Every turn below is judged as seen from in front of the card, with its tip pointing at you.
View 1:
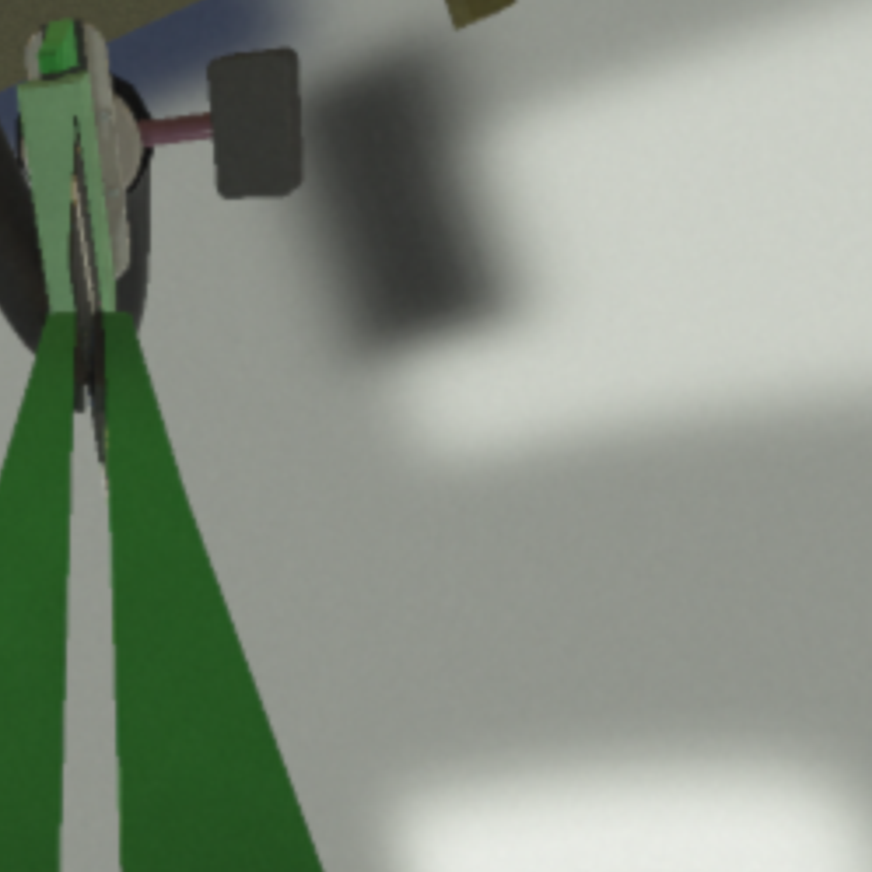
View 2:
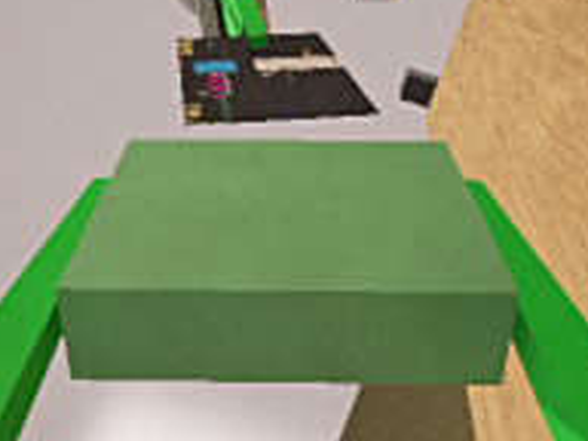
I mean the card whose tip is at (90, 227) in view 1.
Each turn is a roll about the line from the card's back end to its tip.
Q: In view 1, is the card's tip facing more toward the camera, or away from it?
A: Away

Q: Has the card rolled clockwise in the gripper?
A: Yes

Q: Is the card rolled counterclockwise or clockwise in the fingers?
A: Clockwise
